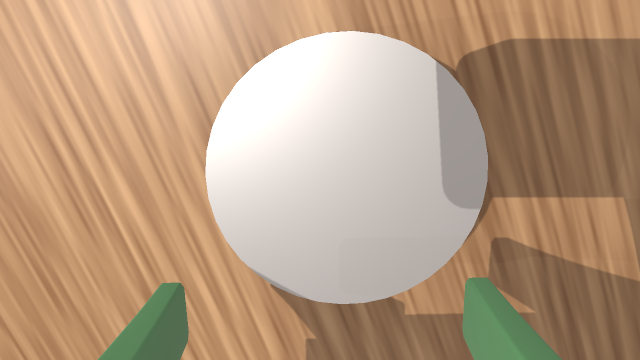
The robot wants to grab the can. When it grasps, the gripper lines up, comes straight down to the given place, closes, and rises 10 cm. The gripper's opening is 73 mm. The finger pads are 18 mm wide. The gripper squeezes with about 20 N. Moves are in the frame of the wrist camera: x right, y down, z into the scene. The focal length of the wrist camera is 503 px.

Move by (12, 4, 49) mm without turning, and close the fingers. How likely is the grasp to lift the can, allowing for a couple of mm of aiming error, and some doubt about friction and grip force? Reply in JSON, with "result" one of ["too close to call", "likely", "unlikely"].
{"result": "unlikely"}

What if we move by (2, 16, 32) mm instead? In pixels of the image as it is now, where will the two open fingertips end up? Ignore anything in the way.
(219, 335) and (442, 331)

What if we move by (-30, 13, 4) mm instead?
(79, 354) and (348, 350)

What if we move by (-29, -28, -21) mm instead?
(32, 207) and (361, 201)
